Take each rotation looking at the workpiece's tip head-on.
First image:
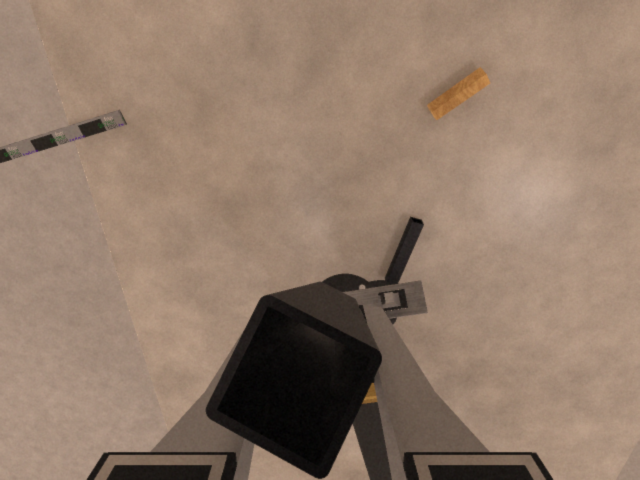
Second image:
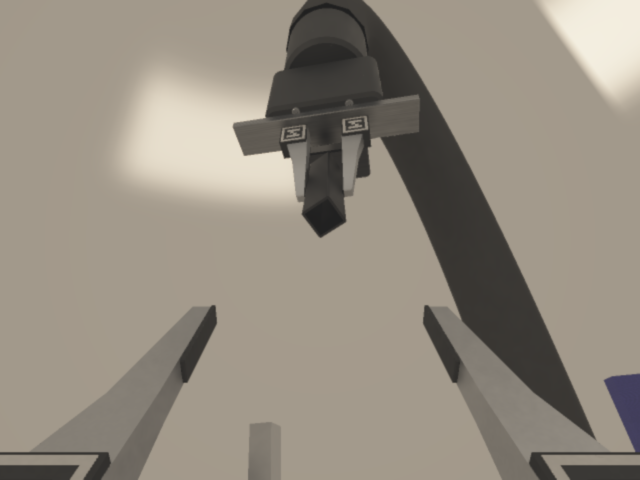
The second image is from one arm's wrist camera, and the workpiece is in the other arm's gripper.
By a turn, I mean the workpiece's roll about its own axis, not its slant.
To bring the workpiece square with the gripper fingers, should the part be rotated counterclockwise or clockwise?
clockwise
